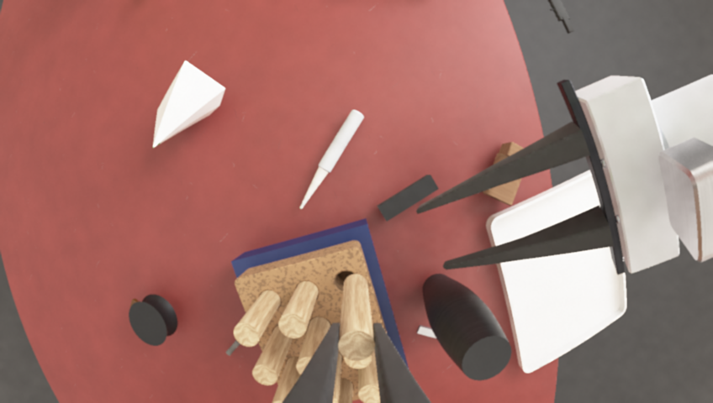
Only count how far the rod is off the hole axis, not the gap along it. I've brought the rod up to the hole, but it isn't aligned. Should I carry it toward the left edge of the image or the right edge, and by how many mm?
The left edge, 7 mm

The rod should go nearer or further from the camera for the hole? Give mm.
Further, 2 mm.

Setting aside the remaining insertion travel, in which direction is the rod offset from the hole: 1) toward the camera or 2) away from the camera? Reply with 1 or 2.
1

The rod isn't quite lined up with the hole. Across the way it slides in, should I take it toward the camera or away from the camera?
away
